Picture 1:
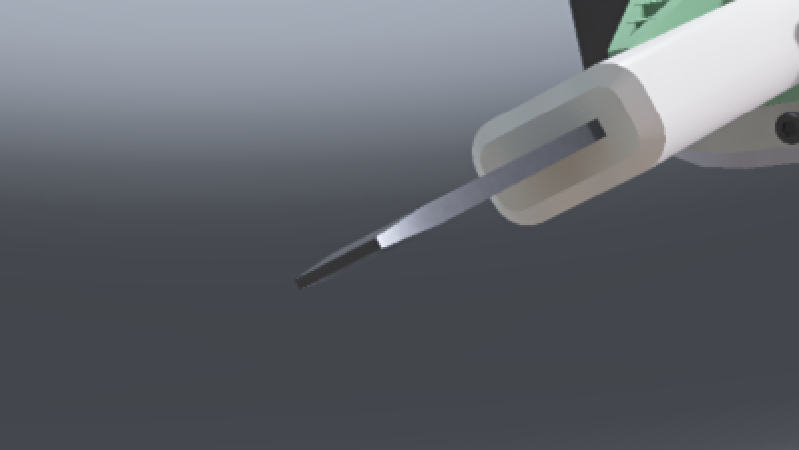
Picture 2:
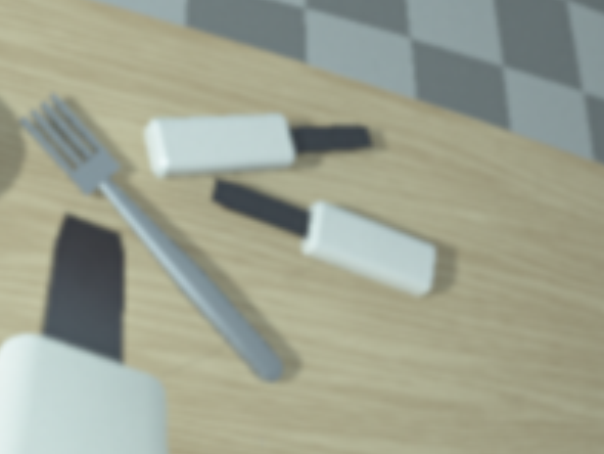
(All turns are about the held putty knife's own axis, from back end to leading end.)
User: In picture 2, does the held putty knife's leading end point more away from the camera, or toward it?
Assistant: Away
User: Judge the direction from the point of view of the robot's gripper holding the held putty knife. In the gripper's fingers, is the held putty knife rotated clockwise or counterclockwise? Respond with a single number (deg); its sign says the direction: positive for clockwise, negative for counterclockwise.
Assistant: 17.6
